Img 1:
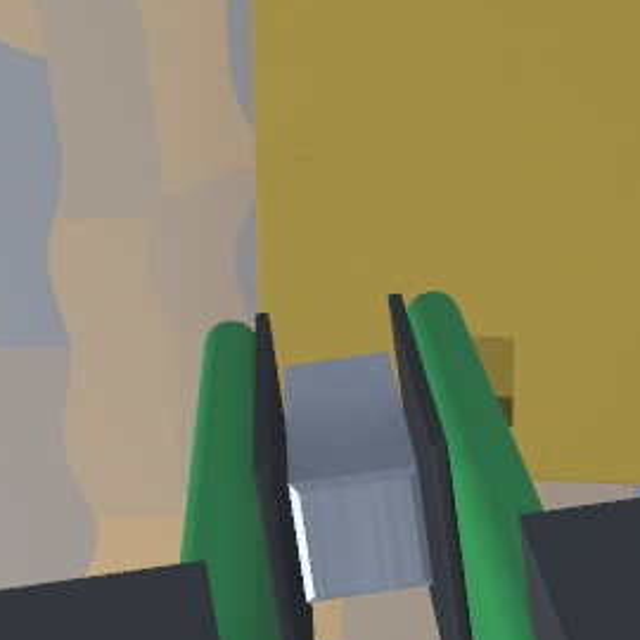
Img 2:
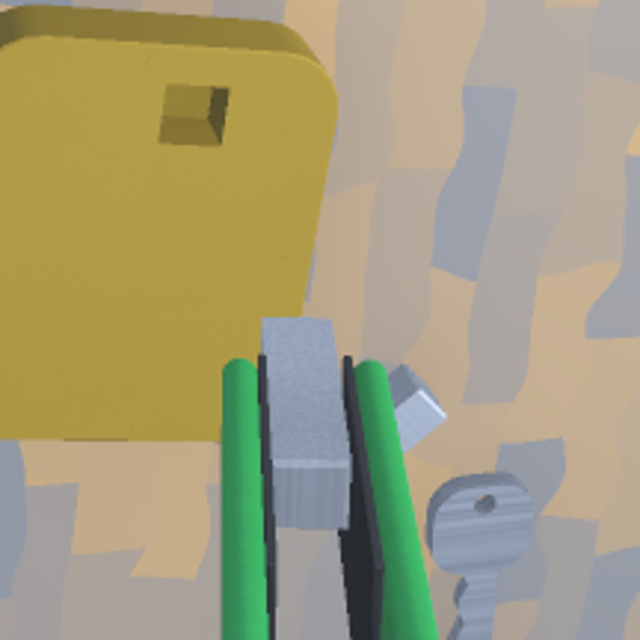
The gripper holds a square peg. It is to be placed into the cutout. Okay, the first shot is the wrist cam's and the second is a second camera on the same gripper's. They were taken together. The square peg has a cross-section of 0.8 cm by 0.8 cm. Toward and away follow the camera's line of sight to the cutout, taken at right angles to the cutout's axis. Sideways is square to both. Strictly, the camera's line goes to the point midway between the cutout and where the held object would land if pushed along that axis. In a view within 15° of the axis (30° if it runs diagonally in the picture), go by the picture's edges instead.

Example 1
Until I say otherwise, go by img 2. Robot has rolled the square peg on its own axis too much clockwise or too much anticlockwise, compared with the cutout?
anticlockwise
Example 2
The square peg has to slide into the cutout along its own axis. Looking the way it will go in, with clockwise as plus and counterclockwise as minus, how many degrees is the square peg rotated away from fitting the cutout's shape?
-7.5°
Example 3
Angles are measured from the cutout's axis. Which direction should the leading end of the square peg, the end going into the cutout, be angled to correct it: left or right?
left
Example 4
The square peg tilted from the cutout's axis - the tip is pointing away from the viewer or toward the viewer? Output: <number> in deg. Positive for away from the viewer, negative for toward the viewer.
+5.5
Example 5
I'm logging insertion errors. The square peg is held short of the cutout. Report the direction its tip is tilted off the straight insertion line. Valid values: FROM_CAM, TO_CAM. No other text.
FROM_CAM
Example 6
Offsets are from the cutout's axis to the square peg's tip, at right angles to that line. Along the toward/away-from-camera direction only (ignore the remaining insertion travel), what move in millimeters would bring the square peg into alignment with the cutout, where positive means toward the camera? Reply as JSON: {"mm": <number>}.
{"mm": 11.5}
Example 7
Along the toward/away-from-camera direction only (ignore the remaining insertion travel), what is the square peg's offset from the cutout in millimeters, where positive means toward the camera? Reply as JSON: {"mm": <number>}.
{"mm": -11.5}
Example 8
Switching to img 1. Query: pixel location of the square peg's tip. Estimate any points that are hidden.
x=343, y=406
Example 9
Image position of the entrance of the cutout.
x=467, y=380
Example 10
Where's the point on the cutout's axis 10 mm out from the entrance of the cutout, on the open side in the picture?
x=457, y=410
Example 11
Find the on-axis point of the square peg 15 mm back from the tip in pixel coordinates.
x=352, y=470
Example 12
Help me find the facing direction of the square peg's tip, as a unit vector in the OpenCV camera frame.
[-0.04, -0.29, 0.96]
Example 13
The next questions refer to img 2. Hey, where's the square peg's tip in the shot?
x=295, y=345
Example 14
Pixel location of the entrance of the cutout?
x=194, y=115
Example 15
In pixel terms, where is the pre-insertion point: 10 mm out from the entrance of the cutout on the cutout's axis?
x=207, y=145
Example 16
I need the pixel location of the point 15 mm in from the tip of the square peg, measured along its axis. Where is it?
x=302, y=420
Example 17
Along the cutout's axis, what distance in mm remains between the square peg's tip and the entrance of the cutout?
42.9 mm
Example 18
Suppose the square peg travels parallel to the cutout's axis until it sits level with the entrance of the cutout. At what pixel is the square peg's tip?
x=223, y=182
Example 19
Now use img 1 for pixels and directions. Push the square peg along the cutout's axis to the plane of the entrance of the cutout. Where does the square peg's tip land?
x=410, y=279
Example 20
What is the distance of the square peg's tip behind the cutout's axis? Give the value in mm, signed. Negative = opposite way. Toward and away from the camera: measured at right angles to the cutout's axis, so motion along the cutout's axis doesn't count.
-7.3
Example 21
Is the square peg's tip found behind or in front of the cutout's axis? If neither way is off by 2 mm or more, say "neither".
in front
